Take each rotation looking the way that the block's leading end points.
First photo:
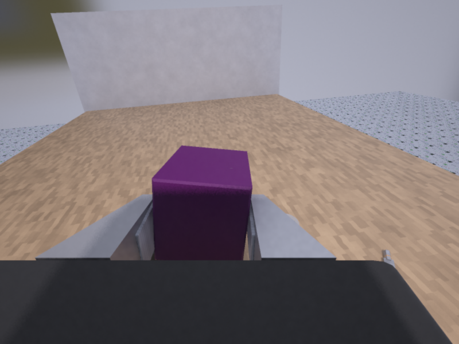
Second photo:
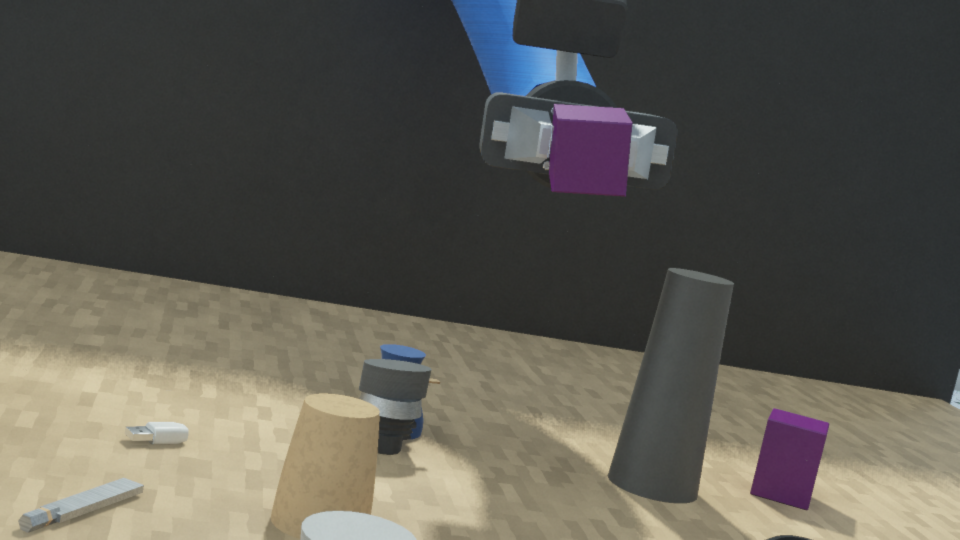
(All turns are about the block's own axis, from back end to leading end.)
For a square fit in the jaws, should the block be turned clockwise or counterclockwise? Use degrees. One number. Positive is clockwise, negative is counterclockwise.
-5.0
